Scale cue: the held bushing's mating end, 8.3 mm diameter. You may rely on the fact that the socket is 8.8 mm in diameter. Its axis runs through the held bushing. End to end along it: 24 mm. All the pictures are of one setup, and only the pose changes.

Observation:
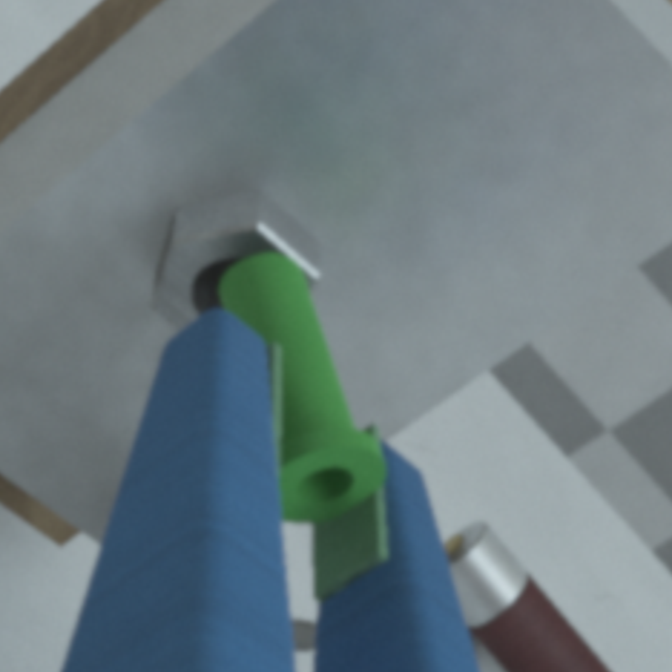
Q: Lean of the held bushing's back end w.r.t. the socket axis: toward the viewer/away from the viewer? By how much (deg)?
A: away, 12.4°
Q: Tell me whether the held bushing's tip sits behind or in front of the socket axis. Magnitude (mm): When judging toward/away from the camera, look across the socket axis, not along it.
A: in front, 2.6 mm
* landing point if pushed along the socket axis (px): (261, 273)
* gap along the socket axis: 1.5 mm

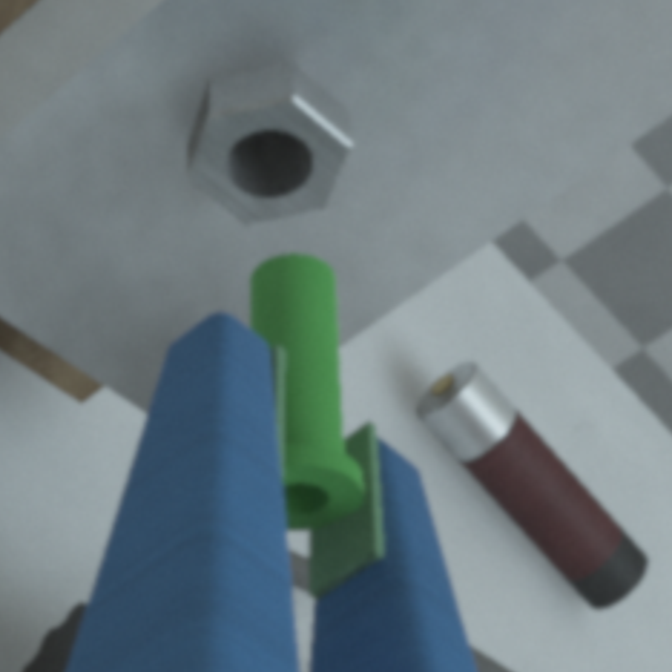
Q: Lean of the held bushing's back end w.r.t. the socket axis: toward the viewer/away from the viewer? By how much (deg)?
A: away, 10.5°
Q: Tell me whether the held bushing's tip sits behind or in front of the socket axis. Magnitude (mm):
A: behind, 4.8 mm
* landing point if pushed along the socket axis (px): (287, 200)
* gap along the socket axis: 12.1 mm

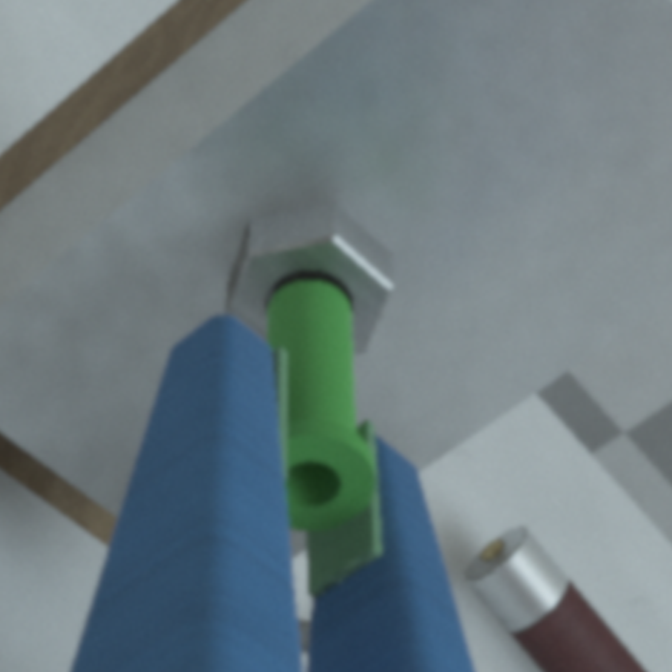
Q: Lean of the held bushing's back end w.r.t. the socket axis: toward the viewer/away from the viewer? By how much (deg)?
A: 0.0°
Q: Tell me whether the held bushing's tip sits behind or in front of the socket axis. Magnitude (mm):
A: 0.0 mm
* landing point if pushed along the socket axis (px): (309, 305)
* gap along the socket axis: 1.5 mm

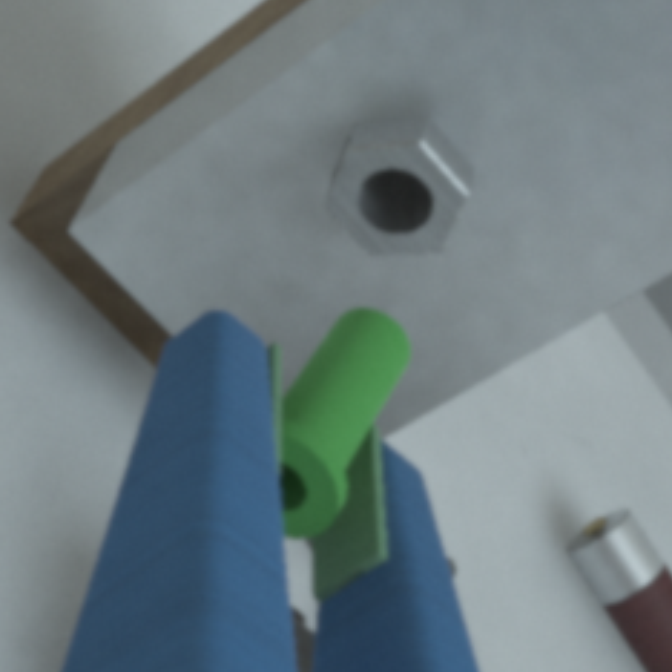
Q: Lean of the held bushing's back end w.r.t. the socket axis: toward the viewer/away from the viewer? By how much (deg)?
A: toward, 0.5°
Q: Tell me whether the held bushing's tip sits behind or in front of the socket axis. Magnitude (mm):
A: in front, 1.8 mm
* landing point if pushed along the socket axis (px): (408, 191)
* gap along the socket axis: 29.7 mm

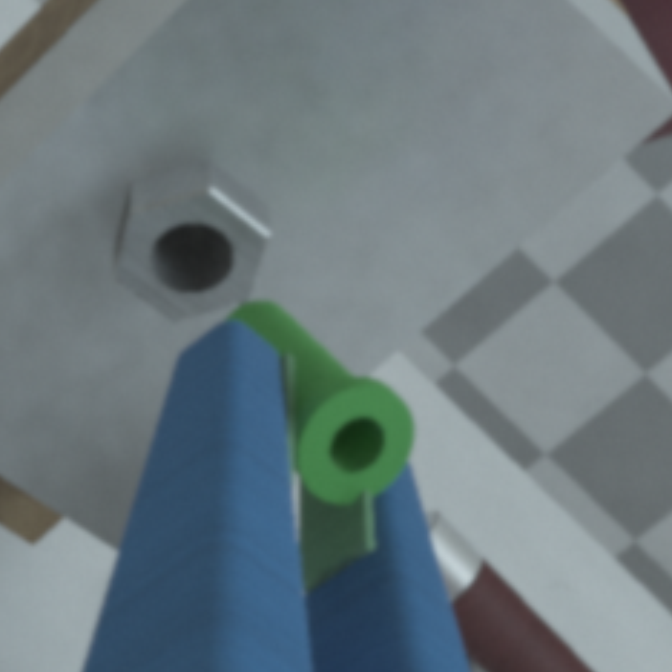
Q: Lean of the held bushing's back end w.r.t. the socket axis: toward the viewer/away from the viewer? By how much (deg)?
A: toward, 10.0°
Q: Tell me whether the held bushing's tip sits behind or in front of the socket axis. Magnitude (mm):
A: behind, 2.3 mm
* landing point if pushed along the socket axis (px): (247, 272)
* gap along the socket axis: 11.9 mm

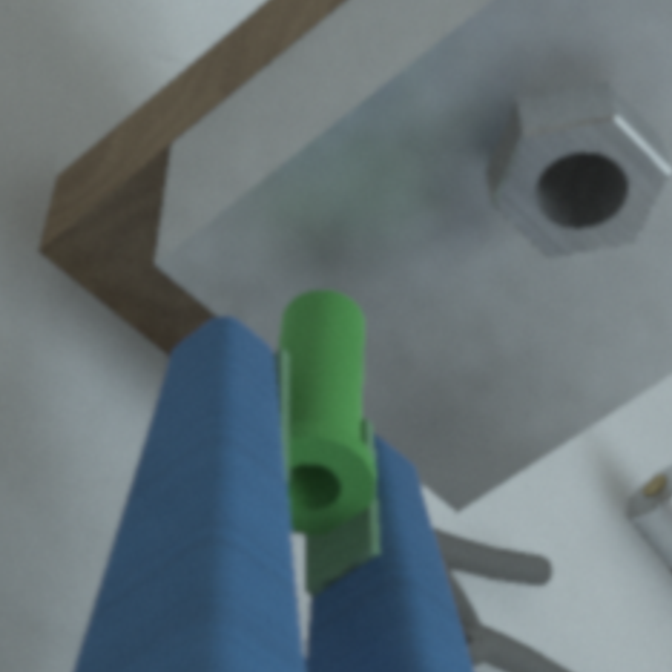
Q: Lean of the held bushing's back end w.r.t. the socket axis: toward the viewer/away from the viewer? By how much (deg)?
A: toward, 2.9°
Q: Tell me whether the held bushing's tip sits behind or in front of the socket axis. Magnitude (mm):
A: behind, 12.5 mm
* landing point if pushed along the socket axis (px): (322, 321)
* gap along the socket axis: 0.4 mm
